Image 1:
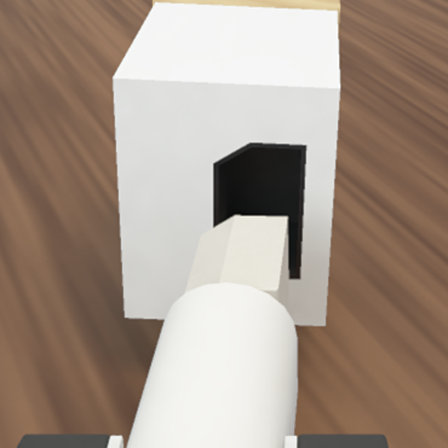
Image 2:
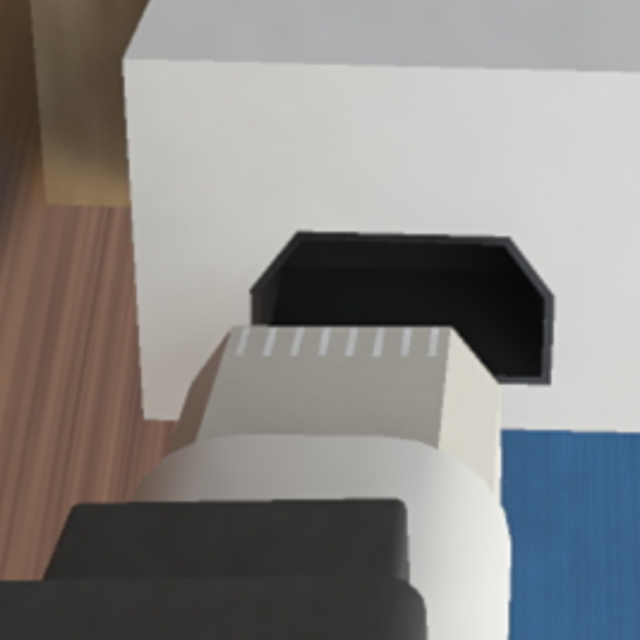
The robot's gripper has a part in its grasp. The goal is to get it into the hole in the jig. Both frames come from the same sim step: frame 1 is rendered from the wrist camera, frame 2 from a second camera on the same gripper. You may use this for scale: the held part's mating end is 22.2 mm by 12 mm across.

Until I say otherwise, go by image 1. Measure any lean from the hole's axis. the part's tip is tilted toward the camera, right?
yes

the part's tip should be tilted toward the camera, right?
no

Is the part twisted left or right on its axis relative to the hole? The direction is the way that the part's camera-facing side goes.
left

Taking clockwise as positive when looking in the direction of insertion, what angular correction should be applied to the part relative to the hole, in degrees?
3°

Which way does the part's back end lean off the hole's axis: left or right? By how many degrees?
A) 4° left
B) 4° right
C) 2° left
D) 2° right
C

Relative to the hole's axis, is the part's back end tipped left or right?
left

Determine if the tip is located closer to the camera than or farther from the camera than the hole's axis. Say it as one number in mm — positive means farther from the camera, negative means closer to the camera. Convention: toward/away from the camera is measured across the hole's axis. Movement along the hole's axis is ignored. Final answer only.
+3.6

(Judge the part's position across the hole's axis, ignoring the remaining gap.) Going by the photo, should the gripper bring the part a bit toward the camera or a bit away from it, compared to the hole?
A bit toward the camera, 3.6 mm.
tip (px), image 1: (246, 280)
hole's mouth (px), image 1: (258, 212)
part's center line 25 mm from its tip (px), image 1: (221, 415)
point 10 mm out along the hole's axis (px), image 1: (253, 249)
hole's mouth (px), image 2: (402, 308)
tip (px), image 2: (345, 396)
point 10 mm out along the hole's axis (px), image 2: (396, 384)
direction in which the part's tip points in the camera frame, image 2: [0.04, -0.35, 0.94]
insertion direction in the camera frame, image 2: [0.01, -0.38, 0.92]
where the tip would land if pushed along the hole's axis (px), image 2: (358, 299)
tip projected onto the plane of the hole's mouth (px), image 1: (253, 231)

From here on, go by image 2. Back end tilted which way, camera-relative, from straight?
Toward the camera.

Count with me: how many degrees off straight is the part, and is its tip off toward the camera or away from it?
2 degrees, away from the camera.
